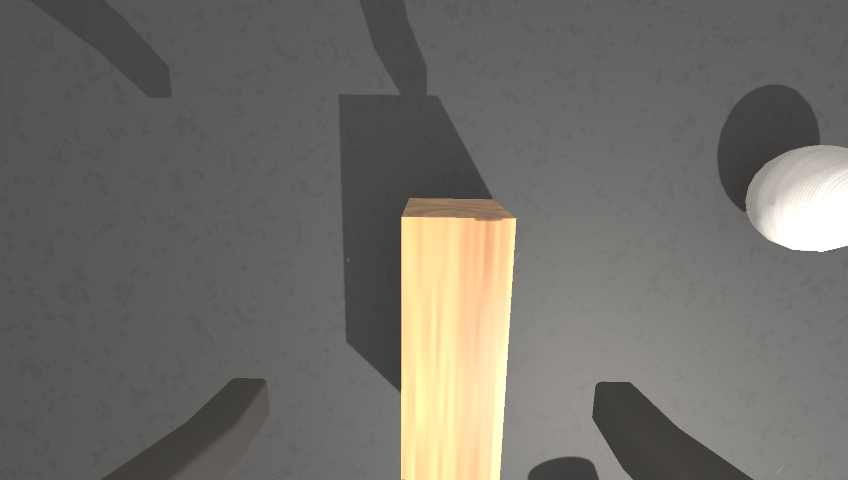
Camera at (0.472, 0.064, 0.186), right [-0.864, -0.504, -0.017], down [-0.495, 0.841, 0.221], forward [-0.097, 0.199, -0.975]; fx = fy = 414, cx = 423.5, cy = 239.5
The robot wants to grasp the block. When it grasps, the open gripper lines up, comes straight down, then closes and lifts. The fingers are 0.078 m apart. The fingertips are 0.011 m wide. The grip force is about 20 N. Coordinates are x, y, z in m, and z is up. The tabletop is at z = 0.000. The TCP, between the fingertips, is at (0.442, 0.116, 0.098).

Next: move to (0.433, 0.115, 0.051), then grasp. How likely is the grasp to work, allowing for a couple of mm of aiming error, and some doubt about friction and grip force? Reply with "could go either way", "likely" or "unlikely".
could go either way

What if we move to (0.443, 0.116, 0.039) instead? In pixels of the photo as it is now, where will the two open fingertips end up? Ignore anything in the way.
(325, 305) and (532, 307)

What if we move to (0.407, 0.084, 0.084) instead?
(458, 336) and (754, 338)

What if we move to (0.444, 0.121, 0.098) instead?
(253, 412) and (575, 415)

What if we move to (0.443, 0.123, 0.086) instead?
(271, 391) and (559, 394)

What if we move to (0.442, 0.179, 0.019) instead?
(275, 401) and (446, 403)
